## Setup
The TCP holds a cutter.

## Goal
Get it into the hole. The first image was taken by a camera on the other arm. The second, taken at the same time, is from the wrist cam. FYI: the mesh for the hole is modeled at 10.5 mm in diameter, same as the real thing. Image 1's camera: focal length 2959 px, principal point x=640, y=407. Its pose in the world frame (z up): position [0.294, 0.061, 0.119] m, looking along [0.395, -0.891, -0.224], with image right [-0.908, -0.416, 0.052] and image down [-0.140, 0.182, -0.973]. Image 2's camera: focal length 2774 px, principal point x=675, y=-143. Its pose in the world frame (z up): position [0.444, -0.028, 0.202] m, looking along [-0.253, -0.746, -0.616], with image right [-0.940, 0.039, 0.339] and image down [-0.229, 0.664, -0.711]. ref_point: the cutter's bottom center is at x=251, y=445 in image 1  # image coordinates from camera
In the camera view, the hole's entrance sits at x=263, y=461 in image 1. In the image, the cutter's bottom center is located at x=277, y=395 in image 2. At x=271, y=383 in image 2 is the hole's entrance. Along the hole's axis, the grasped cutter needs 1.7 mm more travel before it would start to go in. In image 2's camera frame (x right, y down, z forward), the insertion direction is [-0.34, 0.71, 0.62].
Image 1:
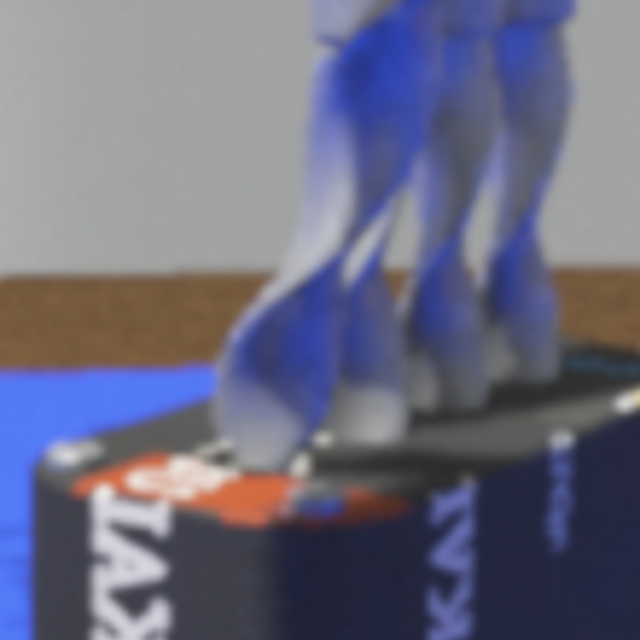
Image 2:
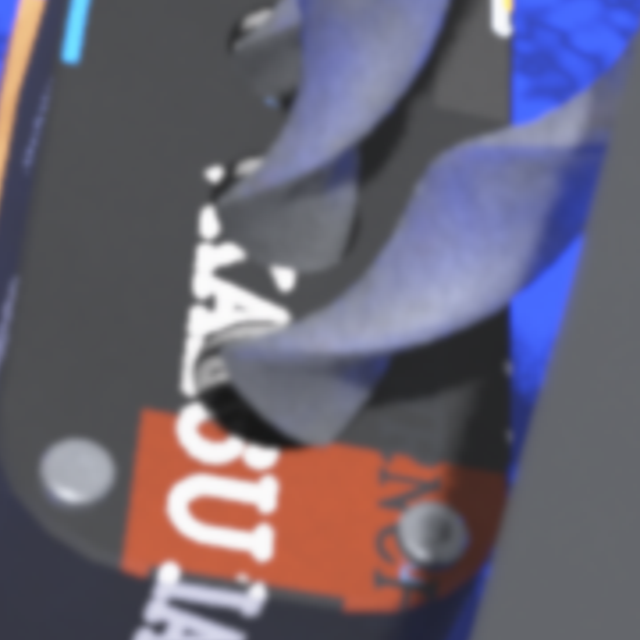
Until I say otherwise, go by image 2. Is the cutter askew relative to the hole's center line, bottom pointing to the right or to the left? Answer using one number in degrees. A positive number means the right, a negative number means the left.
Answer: -20

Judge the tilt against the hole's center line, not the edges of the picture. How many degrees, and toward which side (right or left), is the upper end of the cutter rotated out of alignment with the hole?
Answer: 20° to the right

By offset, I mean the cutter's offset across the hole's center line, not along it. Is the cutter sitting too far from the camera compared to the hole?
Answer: No

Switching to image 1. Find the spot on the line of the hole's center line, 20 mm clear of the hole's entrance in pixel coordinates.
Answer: x=269, y=216

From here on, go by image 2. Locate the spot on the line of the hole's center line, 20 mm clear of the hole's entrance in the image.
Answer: x=354, y=184

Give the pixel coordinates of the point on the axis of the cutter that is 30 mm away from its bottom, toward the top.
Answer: x=575, y=145

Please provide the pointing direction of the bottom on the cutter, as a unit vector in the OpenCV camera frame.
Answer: [-0.64, 0.58, 0.50]

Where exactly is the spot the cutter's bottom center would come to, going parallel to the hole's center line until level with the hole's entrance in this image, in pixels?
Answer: x=270, y=411

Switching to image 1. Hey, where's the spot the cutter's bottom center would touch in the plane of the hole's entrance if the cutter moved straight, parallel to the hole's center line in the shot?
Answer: x=250, y=466

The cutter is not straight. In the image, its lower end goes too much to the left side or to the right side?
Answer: left

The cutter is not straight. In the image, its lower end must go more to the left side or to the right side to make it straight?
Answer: right
